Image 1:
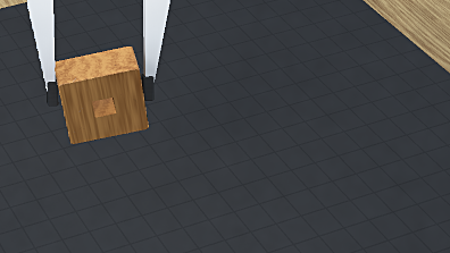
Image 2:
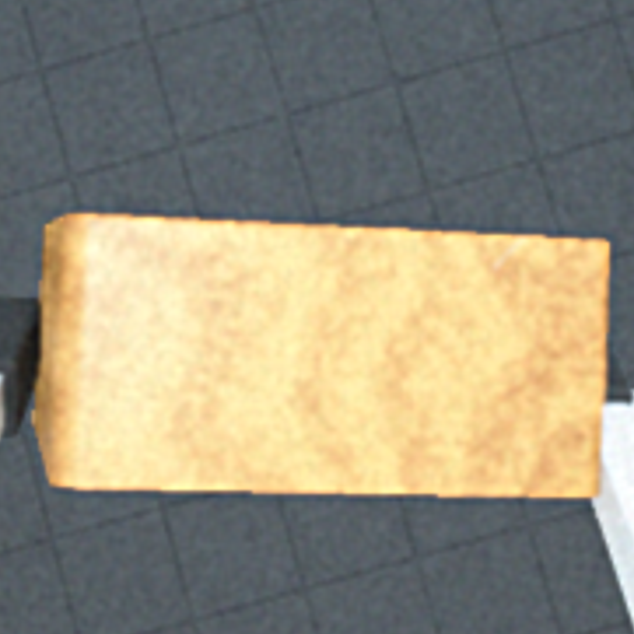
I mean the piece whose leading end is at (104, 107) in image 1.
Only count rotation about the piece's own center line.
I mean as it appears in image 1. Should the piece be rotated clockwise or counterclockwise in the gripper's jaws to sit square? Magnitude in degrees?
11 deg clockwise
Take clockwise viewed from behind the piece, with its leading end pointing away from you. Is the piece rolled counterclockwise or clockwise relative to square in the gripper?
clockwise
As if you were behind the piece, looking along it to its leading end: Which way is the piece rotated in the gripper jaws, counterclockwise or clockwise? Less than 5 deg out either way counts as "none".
clockwise
